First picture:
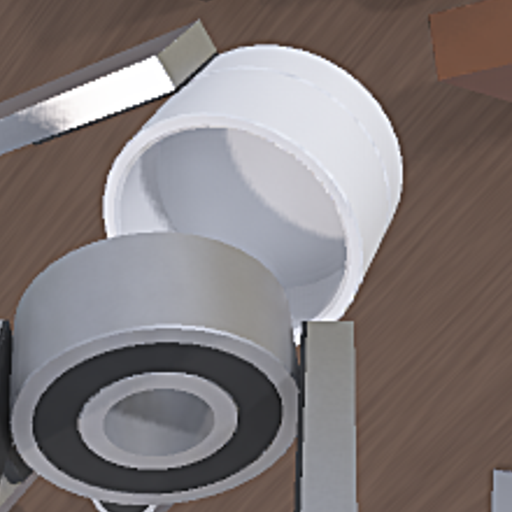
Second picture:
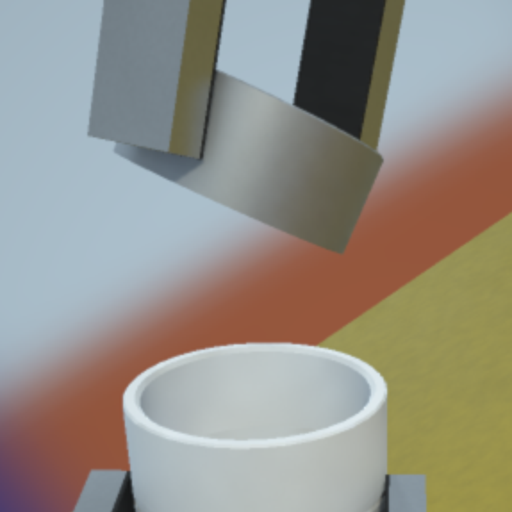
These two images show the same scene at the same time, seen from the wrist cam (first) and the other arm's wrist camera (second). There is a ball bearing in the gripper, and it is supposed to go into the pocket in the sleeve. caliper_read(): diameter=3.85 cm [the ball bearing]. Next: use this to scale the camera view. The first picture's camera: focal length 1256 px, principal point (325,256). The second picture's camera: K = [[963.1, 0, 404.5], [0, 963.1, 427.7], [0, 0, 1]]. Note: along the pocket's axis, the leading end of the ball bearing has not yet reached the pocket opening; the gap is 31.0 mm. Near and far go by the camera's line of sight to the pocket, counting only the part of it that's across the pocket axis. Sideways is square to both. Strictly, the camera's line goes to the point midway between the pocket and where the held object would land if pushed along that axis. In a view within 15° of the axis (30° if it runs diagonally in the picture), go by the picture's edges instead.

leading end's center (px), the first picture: (154,329)
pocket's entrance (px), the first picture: (229,239)
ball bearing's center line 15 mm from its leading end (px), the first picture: (159,415)
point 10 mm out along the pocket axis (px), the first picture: (207,271)
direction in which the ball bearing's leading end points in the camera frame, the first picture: [-0.13, -0.71, 0.69]
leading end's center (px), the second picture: (231,203)
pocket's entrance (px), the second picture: (257,387)
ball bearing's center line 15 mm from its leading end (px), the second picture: (268,113)
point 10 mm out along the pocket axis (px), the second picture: (254,332)
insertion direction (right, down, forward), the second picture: [-0.02, 0.90, 0.43]
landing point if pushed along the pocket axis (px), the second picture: (242,383)
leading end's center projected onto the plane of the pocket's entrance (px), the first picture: (229,222)
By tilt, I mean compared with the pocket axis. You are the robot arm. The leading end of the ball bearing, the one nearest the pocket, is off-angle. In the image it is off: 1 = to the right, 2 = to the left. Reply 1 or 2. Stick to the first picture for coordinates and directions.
2
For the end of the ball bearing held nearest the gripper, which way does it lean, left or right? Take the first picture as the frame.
right
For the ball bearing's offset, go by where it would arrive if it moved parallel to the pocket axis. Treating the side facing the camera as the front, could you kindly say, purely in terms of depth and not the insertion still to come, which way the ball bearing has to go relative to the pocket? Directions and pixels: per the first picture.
Toward the back
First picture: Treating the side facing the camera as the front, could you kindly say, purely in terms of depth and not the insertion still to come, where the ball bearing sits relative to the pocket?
In front of it
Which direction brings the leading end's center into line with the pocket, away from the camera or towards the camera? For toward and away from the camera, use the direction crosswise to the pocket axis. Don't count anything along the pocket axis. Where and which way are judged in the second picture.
towards
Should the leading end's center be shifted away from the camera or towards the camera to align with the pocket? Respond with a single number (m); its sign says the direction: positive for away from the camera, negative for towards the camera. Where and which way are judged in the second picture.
-0.0021
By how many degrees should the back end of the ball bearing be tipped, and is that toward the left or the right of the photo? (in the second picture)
26°, toward the left.
